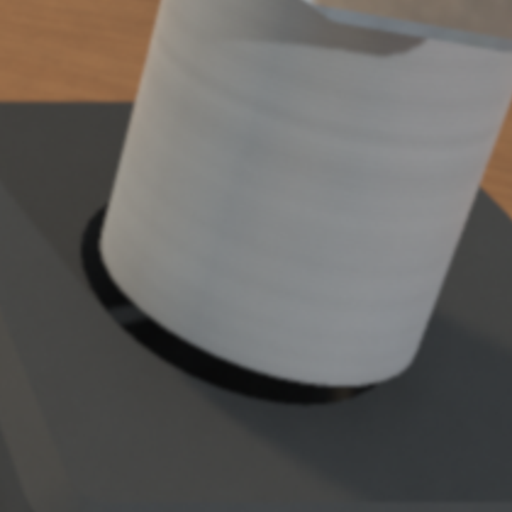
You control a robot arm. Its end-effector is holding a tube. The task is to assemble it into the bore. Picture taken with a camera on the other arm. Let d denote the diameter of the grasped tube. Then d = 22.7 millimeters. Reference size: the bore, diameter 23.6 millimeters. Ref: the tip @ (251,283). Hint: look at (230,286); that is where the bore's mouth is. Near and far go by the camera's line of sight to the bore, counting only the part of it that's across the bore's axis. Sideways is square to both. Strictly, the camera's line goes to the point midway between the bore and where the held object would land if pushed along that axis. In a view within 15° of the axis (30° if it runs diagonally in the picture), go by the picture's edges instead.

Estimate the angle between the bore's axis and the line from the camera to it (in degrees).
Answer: 50.0°
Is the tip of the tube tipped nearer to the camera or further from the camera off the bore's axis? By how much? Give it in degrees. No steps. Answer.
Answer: nearer, 8.6°
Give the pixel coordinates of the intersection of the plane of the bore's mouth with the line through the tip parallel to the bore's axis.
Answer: (243,305)
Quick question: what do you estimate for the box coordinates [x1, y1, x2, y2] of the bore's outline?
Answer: [80, 189, 393, 404]
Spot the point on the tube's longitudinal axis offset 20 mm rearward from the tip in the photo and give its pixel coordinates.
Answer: (319,64)
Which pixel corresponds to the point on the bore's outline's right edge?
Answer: (393,355)
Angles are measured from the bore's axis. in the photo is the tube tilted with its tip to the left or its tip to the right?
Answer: right
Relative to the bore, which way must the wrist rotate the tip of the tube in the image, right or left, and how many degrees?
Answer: Left, 2.5 degrees
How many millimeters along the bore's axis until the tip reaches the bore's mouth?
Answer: 2.4 mm
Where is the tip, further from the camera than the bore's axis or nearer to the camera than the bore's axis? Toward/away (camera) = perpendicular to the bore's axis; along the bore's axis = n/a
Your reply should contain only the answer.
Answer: nearer
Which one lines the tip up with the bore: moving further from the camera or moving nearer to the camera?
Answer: further
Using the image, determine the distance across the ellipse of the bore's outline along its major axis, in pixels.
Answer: 334 px
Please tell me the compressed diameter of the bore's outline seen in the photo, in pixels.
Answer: 183 px
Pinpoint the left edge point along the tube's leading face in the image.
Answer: (105,227)
